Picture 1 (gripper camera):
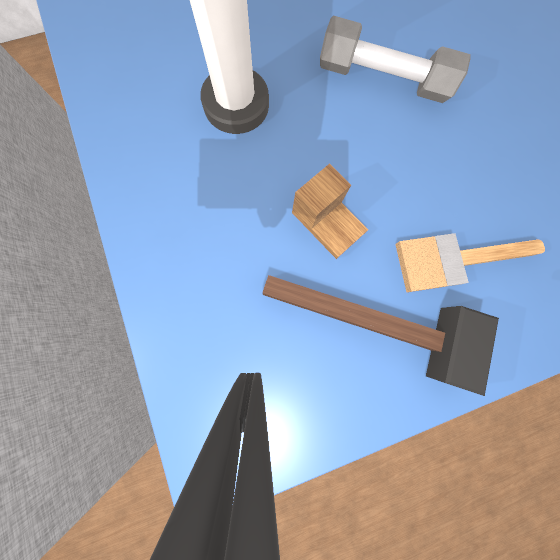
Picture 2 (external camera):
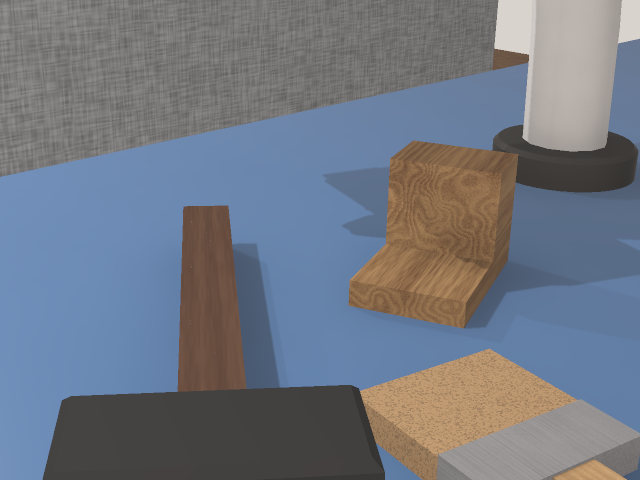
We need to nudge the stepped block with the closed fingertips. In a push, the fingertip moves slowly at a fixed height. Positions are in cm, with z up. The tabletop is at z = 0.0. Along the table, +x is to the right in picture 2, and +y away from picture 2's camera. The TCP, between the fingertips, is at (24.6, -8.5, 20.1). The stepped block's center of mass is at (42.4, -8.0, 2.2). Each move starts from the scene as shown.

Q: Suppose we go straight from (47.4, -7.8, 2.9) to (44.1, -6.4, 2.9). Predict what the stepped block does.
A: It slides, and turns counterclockwise by about 25° (seen from above).

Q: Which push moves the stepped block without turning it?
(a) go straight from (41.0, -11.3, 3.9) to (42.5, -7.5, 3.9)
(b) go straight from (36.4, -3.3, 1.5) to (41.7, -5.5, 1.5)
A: (a)

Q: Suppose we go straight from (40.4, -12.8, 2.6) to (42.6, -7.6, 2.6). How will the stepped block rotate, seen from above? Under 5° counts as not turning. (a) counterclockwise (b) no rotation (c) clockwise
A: b
